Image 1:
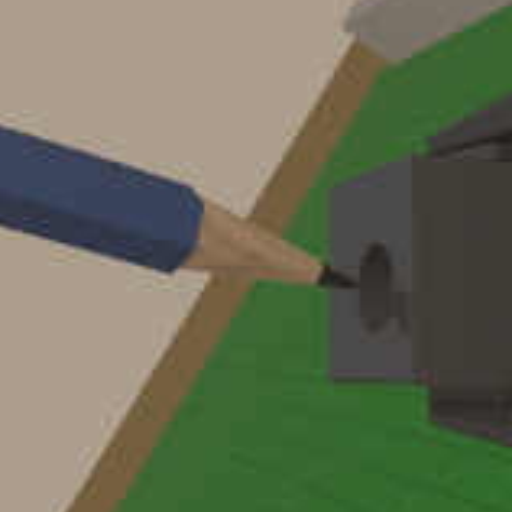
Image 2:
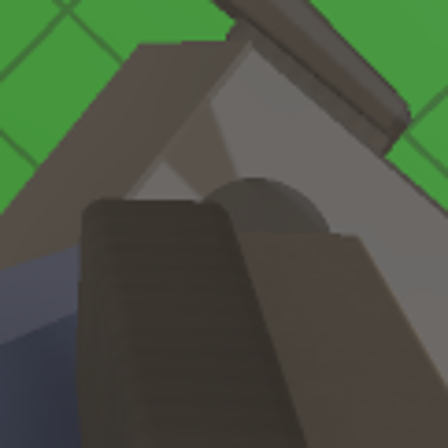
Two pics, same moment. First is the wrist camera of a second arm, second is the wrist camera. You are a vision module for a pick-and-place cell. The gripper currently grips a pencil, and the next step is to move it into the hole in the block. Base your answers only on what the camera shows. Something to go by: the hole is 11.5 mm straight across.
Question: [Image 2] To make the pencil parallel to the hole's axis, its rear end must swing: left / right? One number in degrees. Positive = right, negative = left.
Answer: +19
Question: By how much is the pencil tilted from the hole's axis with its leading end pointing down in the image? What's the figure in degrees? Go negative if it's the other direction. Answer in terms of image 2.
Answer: 0
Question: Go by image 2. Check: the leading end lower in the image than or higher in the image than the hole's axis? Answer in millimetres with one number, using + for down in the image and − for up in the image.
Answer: +0.3
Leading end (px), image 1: (354, 285)
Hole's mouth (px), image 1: (375, 288)
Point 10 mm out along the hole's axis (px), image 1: (300, 286)
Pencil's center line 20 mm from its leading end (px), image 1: (219, 242)
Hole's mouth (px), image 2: (258, 259)
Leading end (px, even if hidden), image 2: (263, 266)
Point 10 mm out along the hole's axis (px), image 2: (284, 272)
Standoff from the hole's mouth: 2.8 mm
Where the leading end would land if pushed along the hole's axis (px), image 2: (256, 263)
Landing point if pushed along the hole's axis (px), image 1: (375, 286)
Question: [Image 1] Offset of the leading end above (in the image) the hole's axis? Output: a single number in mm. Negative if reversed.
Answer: +0.3
